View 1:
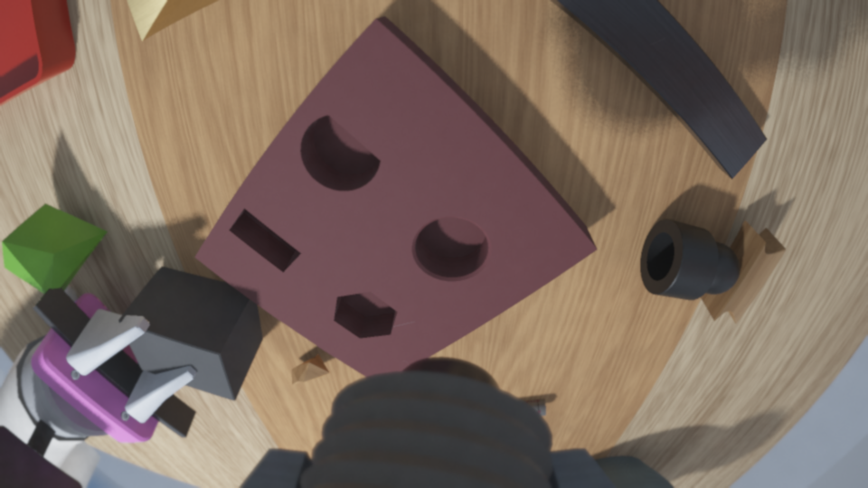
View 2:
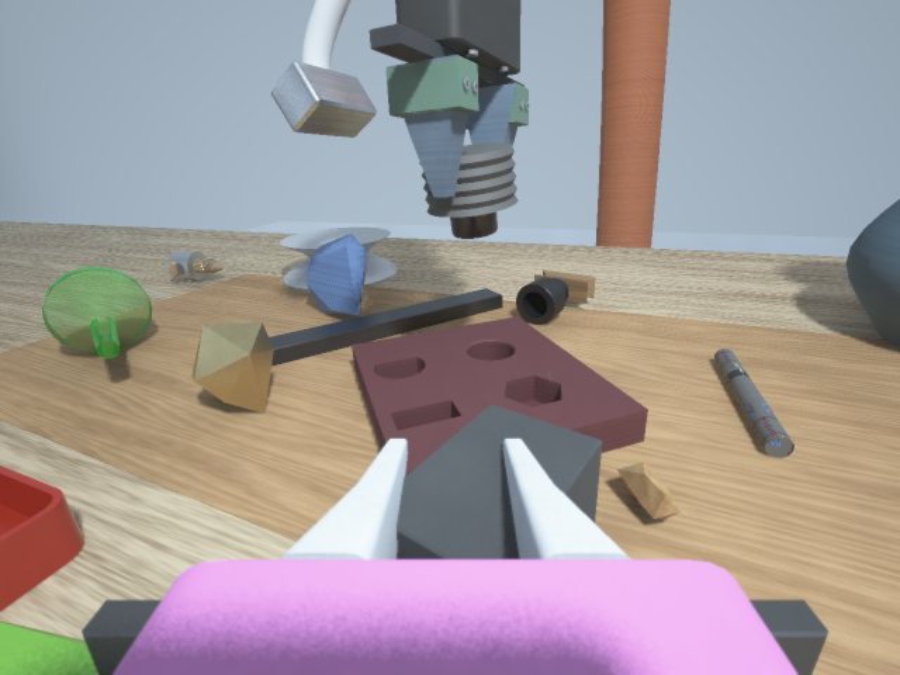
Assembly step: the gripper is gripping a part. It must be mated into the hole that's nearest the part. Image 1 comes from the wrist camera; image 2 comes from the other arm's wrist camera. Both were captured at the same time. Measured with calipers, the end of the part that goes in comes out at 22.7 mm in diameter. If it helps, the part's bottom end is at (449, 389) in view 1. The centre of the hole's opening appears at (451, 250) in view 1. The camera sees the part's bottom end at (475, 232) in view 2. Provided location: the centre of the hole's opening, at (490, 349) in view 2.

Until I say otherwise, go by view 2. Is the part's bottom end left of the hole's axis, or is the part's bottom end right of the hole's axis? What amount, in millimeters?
left, 6.4 mm

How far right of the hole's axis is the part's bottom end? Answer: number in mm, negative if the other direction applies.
-6.4

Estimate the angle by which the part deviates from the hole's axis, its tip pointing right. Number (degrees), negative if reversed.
5

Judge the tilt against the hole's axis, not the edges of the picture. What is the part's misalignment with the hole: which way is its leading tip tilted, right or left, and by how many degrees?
Right, 5 degrees

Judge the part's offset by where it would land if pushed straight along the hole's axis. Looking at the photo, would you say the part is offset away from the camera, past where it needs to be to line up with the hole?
Yes

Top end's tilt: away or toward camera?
toward

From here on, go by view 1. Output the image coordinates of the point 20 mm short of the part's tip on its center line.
(432, 471)

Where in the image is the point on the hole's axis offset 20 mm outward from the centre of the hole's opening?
(450, 289)

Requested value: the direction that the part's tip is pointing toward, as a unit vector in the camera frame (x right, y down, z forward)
[0.18, -0.53, 0.83]

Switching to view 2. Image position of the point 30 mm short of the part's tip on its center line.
(468, 168)

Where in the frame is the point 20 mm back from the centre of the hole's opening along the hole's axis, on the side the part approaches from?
(489, 314)

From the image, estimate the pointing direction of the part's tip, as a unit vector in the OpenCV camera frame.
[0.13, 0.88, 0.46]

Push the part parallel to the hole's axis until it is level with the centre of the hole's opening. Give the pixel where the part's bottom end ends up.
(478, 346)

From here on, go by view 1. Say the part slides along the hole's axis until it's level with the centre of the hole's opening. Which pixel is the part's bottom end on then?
(454, 232)

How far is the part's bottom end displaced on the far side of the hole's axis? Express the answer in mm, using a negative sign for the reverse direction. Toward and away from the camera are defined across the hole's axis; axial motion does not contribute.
-7.3
